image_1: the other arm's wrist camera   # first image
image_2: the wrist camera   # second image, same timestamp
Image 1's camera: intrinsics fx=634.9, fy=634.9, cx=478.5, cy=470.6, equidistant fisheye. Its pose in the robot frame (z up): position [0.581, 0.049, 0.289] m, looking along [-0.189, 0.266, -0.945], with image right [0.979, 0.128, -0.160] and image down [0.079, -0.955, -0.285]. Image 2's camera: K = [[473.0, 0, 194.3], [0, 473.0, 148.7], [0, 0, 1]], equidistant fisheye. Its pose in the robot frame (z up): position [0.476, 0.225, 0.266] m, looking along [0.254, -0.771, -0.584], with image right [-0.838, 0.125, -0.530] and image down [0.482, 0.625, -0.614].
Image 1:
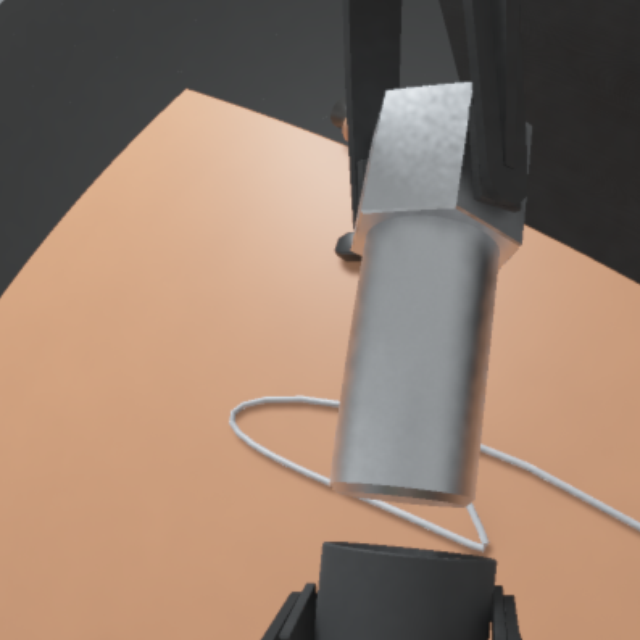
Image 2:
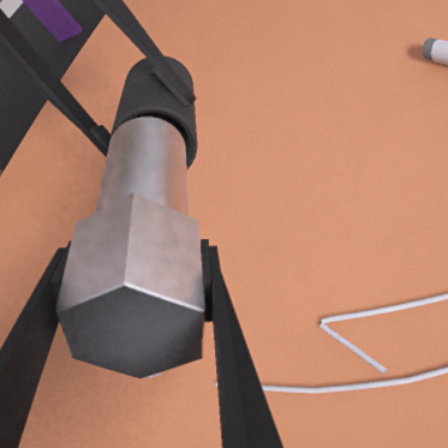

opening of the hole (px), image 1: [409, 550]
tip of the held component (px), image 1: [401, 500]
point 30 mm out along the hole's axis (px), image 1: [424, 413]
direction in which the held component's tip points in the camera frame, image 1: [-0.10, 0.99, -0.11]
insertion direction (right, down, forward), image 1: [-0.10, 0.99, -0.09]
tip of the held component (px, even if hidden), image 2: [147, 148]
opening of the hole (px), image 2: [153, 146]
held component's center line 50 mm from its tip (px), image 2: [140, 230]
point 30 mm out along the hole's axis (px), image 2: [149, 187]
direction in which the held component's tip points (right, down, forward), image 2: [-0.04, -0.52, 0.86]
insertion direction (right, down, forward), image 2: [-0.03, -0.51, 0.86]
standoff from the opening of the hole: 10.5 mm
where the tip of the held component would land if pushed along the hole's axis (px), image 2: [148, 136]
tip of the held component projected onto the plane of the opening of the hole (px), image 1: [396, 550]
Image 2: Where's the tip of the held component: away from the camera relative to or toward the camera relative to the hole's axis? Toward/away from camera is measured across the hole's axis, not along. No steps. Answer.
toward
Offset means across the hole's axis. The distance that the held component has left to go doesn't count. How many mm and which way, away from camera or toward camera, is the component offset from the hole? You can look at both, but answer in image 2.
4.9 mm toward the camera.
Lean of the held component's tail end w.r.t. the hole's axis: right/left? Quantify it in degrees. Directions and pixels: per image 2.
right, 1°
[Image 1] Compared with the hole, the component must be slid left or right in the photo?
Right
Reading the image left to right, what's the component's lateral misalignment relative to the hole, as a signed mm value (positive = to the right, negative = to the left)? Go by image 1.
-2.9 mm
